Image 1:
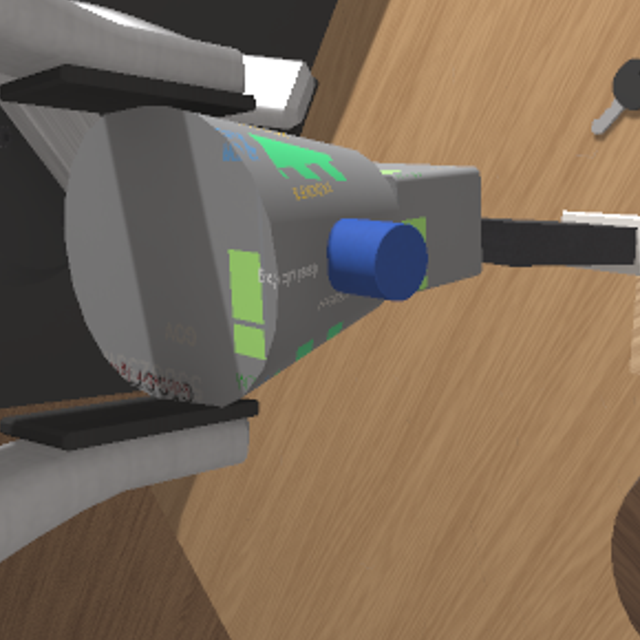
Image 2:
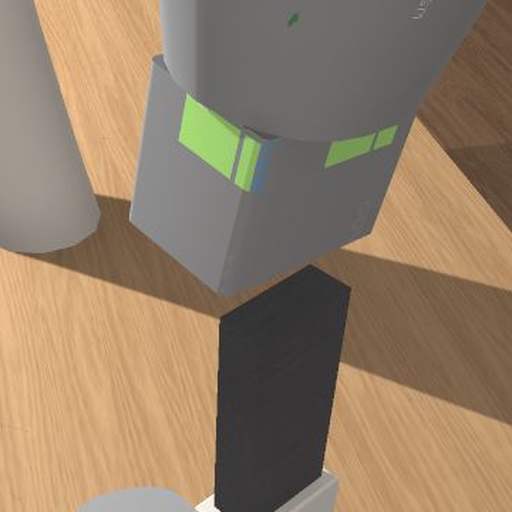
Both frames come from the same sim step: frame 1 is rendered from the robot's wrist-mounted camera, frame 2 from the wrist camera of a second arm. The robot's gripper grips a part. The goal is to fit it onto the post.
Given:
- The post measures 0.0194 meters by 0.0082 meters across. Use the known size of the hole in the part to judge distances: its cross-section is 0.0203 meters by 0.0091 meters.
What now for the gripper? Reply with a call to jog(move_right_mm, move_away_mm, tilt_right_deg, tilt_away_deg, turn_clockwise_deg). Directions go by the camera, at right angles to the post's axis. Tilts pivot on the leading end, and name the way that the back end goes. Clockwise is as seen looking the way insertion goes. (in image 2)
jog(5.4, 0.2, -10, 0, 0)
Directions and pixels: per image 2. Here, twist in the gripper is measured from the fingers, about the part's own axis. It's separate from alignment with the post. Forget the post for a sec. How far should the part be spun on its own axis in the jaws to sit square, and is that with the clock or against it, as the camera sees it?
6 degrees against the clock
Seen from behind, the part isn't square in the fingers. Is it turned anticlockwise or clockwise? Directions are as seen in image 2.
clockwise
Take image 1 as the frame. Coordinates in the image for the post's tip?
(475, 240)
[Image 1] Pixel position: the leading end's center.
(416, 216)
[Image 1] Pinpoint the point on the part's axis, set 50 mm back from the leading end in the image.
(167, 257)
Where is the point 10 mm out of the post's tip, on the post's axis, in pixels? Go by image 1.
(437, 239)
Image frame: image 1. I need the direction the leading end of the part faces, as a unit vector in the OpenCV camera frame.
[0.56, -0.13, 0.82]
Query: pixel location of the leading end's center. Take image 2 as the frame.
(254, 226)
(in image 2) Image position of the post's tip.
(286, 302)
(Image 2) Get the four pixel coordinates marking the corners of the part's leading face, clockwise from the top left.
(124, 219), (279, 164), (374, 233), (223, 301)
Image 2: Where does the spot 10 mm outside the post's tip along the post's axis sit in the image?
(292, 242)
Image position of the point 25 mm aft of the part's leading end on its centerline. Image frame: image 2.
(303, 40)
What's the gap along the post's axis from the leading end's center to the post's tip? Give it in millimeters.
12.2 mm
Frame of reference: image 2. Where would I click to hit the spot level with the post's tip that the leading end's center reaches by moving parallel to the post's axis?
(249, 300)
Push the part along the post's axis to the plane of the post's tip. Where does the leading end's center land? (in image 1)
(463, 218)
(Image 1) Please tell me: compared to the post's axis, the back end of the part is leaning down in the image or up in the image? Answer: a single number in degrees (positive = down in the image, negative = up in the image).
+8
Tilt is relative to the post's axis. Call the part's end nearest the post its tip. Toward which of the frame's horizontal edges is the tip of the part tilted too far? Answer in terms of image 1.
Toward the top edge
